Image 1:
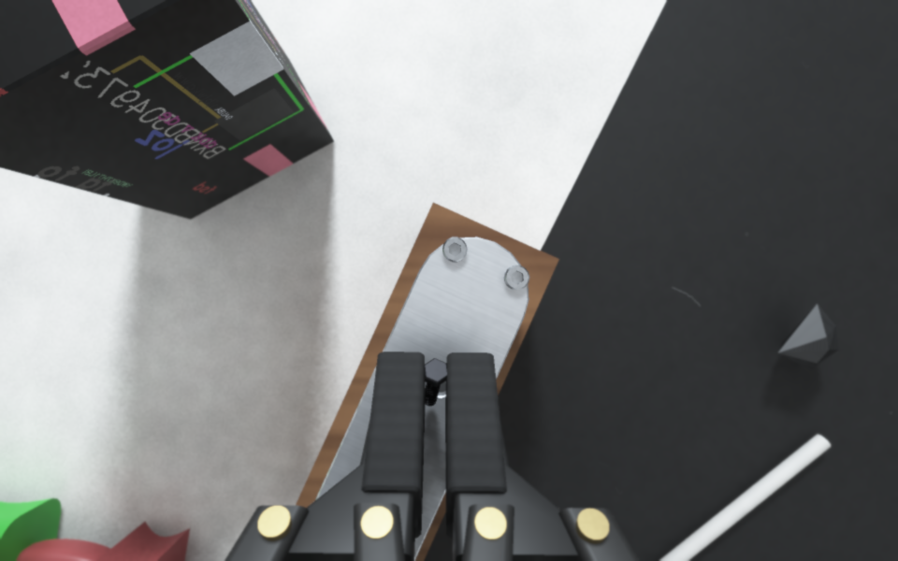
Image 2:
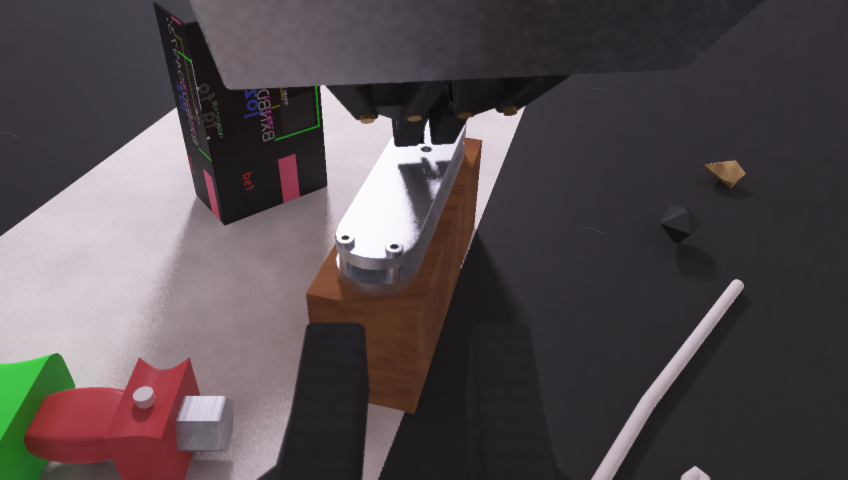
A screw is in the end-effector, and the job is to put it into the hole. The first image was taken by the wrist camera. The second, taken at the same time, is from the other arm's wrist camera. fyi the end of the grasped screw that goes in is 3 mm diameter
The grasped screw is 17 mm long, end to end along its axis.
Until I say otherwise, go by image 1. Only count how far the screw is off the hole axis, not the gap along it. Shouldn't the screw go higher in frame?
Yes
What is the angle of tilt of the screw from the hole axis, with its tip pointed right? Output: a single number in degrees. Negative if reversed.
-4.6
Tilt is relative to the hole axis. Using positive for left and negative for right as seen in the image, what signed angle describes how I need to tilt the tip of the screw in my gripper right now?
-4.6°
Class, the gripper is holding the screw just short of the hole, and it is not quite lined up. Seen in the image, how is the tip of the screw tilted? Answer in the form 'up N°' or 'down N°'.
down 31.7°
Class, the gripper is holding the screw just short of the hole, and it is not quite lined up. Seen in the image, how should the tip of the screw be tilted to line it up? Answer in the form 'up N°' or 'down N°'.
up 31.7°
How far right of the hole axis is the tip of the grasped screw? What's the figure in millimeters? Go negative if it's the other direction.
-2.4
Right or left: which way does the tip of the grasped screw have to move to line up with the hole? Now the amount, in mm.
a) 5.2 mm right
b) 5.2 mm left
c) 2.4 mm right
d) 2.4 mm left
c
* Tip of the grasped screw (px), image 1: [429, 400]
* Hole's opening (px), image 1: [440, 387]
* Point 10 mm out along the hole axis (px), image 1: [440, 396]
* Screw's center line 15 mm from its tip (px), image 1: [435, 374]
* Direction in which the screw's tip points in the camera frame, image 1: [-0.08, 0.54, 0.84]
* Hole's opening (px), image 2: [426, 149]
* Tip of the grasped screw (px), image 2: [421, 144]
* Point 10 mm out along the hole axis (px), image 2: [427, 125]
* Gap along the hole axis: 3.6 mm
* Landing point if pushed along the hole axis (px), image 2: [421, 152]
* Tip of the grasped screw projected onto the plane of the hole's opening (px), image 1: [430, 396]
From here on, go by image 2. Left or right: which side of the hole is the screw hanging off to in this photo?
left
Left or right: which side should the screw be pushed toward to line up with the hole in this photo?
right
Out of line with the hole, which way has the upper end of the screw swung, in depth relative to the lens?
Away from the lens
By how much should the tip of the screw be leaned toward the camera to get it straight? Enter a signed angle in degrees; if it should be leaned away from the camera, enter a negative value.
-32.1°
